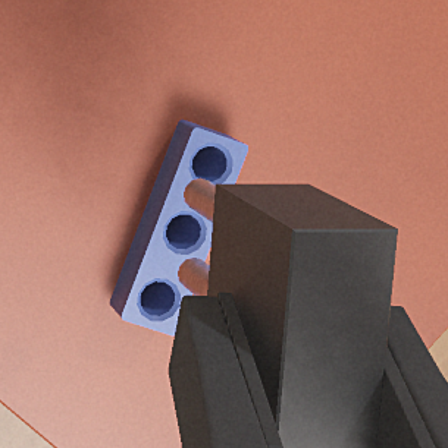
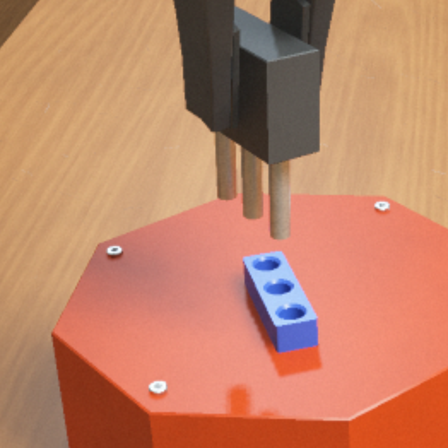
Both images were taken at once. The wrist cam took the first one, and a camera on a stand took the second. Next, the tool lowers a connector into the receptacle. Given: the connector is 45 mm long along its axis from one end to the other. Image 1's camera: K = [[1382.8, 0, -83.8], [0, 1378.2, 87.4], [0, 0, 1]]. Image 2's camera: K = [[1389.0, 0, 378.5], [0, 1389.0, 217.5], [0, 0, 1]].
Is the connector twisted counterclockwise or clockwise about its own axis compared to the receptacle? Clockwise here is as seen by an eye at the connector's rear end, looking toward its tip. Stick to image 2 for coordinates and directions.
counterclockwise
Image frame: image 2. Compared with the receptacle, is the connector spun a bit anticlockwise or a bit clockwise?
anticlockwise
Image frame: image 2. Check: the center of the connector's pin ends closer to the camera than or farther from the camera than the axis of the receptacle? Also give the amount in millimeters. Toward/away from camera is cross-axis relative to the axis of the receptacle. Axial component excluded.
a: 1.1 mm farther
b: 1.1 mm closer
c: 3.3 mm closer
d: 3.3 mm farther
c
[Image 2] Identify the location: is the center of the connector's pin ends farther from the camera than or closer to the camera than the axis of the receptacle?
closer
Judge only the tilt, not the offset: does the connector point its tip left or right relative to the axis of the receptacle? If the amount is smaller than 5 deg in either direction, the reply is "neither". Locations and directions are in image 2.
neither
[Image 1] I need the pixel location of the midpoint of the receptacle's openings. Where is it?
[184, 232]
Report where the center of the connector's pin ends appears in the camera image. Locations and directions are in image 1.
[192, 272]
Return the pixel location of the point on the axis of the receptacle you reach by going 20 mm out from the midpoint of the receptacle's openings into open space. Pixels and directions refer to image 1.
[227, 266]
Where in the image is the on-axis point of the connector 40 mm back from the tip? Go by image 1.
[312, 368]
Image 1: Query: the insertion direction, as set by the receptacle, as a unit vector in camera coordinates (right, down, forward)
[-0.13, -0.15, 0.98]
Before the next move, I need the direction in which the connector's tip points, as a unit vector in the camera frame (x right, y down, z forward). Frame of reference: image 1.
[-0.17, -0.16, 0.97]
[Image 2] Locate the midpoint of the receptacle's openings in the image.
[278, 286]
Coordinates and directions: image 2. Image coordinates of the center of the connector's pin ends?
[253, 215]
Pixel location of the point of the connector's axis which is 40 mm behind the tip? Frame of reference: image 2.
[248, 52]
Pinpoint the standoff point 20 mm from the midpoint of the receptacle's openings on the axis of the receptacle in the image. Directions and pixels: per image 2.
[274, 214]
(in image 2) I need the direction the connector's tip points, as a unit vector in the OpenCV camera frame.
[-0.01, 0.89, 0.46]
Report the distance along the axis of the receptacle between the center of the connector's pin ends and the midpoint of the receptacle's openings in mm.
21.8 mm
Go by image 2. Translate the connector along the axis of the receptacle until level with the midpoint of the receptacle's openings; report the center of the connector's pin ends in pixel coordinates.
[258, 295]
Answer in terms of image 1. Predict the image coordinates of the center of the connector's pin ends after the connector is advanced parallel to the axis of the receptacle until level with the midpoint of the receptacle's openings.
[149, 235]
